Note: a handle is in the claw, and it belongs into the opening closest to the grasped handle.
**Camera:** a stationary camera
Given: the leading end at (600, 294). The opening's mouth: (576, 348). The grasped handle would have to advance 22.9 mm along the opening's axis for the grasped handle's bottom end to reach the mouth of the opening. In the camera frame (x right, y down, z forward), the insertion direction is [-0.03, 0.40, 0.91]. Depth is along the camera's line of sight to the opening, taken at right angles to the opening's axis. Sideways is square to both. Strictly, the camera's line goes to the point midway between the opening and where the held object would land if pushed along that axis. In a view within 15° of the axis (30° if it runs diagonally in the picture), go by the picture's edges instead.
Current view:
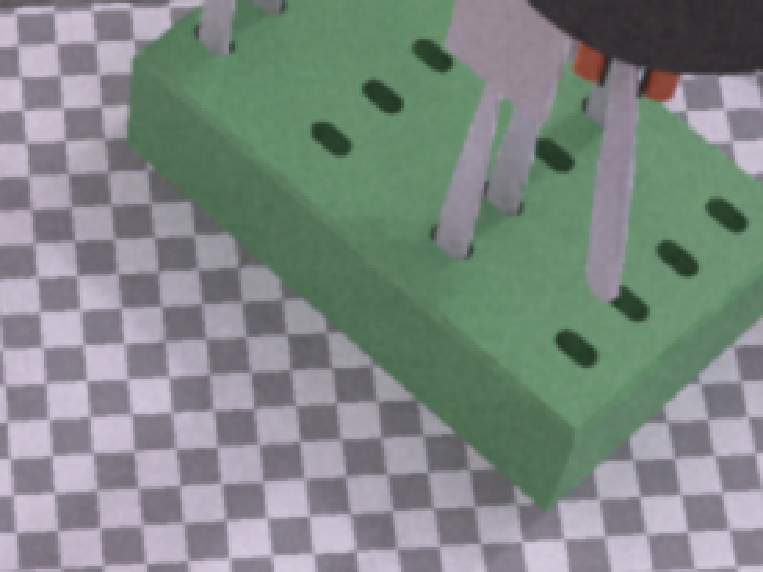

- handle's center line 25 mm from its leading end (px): (607, 235)
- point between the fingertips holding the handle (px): (621, 84)
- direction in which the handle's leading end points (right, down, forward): [0.11, 0.42, 0.90]
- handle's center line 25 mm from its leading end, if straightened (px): (622, 237)
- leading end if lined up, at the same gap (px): (595, 299)
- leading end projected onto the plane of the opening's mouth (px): (582, 343)
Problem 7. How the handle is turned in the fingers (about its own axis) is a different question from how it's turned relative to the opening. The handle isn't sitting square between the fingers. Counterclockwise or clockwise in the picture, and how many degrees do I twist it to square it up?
Counterclockwise, 31°
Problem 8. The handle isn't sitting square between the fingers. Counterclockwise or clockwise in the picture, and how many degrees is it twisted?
Clockwise, 31°
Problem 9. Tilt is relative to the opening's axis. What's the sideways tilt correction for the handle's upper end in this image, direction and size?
Right, 8°
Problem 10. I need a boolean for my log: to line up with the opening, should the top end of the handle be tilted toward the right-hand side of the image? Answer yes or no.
yes
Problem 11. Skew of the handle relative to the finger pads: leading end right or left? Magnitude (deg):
right, 8°
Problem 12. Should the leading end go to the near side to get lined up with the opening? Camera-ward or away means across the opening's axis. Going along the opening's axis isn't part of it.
yes
